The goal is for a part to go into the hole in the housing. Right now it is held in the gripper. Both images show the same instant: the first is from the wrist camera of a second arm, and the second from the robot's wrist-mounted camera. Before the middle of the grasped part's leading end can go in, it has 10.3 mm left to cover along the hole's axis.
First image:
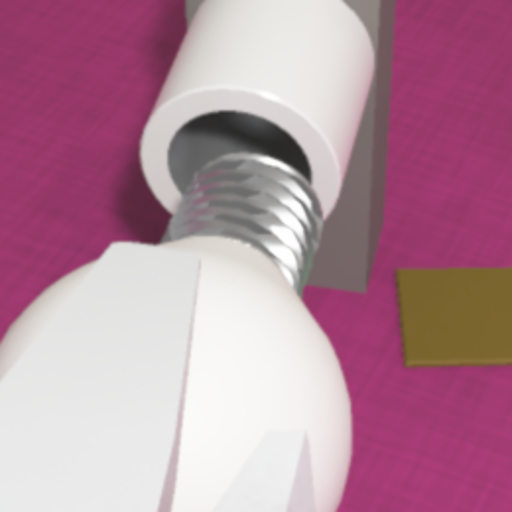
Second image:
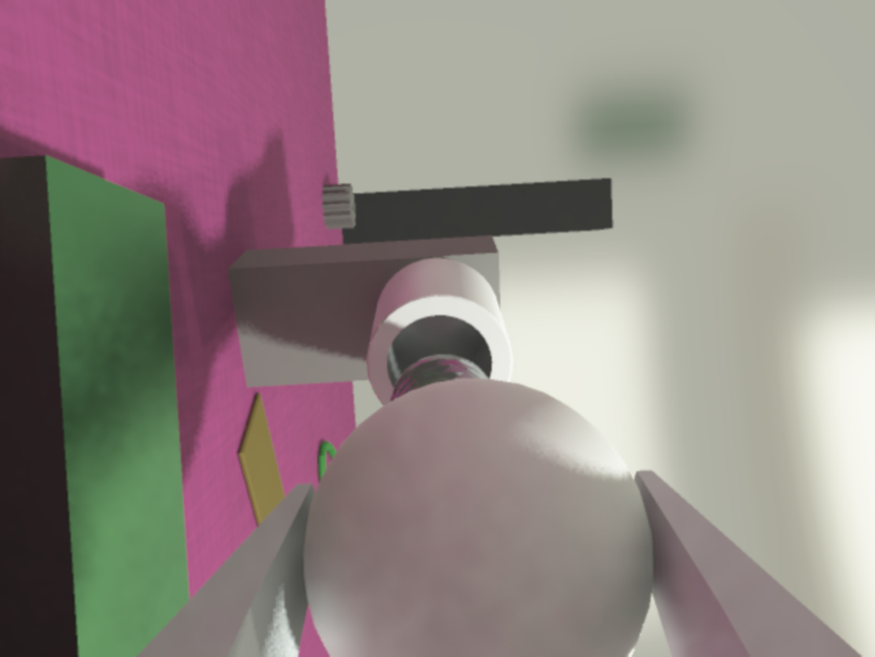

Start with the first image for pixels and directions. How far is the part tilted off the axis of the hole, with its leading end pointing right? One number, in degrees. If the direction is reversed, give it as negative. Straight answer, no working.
+1.9
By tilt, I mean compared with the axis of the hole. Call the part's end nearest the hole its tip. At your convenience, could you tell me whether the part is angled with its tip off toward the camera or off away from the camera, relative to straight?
Away
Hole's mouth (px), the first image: (239, 169)
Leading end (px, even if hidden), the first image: (255, 209)
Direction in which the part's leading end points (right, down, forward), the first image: [0.15, -0.50, 0.86]
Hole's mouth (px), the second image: (439, 365)
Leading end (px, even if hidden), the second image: (441, 400)
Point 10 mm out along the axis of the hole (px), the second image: (440, 381)
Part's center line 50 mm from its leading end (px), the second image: (468, 517)
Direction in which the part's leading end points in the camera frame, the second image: [-0.09, -0.32, 0.94]
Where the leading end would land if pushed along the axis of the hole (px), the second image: (441, 383)
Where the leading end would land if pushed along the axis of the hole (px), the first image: (267, 173)
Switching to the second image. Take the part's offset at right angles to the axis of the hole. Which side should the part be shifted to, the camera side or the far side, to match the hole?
The camera side, 5.2 mm.
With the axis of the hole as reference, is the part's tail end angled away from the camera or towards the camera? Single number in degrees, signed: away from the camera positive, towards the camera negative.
-0.9
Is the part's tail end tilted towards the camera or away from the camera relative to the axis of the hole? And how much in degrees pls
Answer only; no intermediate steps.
Towards, 0.9°
